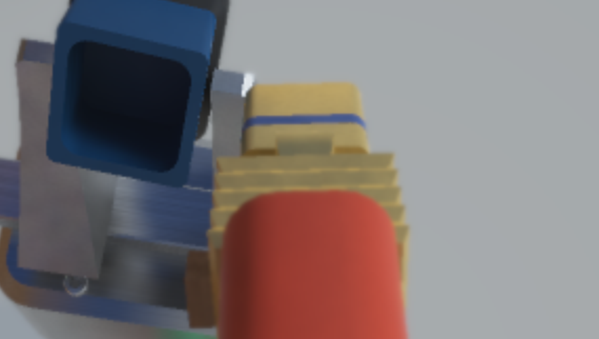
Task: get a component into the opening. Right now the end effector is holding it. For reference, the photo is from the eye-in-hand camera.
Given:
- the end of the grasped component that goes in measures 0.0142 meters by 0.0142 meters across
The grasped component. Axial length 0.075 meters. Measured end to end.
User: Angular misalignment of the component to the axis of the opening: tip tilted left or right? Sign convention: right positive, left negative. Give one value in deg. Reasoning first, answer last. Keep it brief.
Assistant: Tip at [303, 136]
30 mm back along its center line: [308, 256]
If it were straight, that would be at [306, 256]
The difference has a component of 1.9 px right
At about 9.73 px/mm, that's 1.9 / 9.73 = 0.2 mm
Its tail end leans asin(0.2 / 30) = 0° that way
=> 0
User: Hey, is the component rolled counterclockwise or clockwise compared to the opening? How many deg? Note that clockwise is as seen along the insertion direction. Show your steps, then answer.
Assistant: Across its tip, its midline runs from [250, 137] to [356, 134]
Matched to the opening, that would run from [251, 124] to [355, 147]
So it's rolled about 15° counterclockwise
=> Counterclockwise, 15°
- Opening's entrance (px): [124, 109]
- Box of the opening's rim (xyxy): [59, 36, 194, 176]
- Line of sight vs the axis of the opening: 24°
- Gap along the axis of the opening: 8.5 mm
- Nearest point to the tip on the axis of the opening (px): [115, 135]
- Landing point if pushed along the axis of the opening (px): [302, 110]
